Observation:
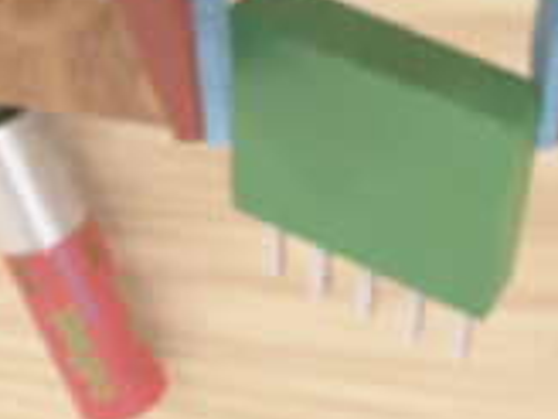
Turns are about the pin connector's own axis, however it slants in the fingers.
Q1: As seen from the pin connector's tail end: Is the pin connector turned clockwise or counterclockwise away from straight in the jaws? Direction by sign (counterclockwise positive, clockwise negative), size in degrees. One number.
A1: -28
